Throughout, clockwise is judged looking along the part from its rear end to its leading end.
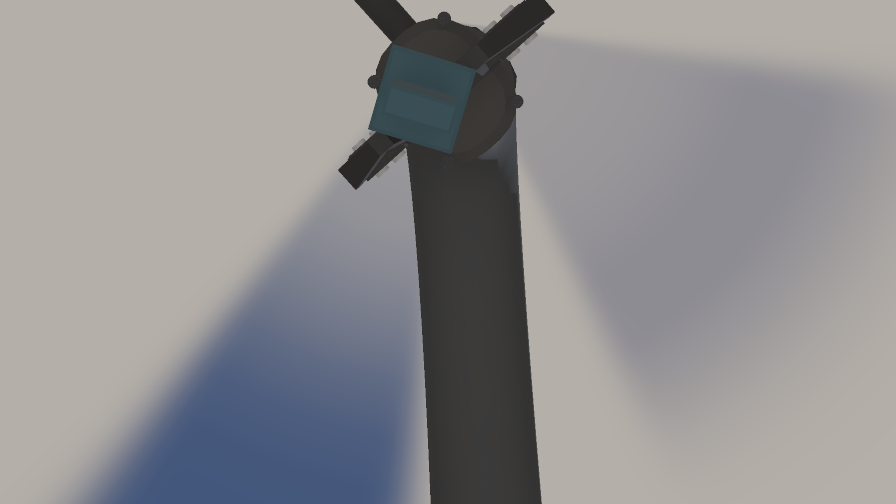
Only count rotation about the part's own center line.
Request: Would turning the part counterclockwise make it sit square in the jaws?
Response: yes
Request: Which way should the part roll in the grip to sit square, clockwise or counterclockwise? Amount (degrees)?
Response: counterclockwise, 32 degrees
